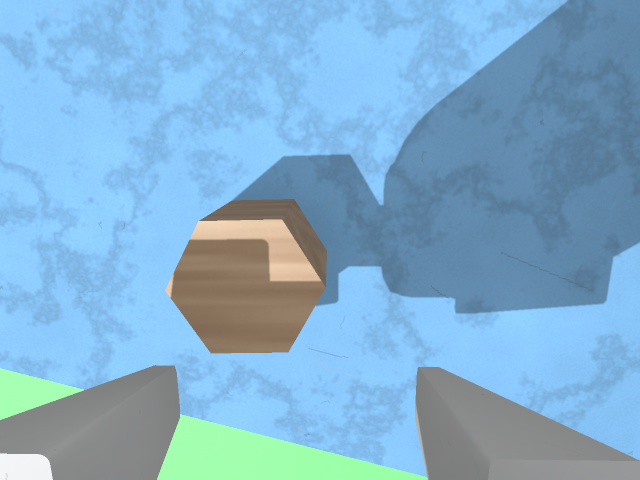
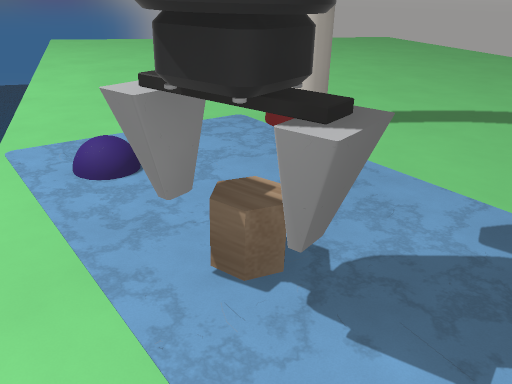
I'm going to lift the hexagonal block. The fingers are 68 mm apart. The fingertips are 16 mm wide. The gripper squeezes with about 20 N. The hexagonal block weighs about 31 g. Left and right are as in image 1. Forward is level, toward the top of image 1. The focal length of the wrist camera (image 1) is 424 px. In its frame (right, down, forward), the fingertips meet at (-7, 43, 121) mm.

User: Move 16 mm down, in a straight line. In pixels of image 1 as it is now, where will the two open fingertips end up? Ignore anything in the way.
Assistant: (196, 362) and (405, 363)

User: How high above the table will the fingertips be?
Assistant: 26 mm

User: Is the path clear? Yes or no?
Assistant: Yes
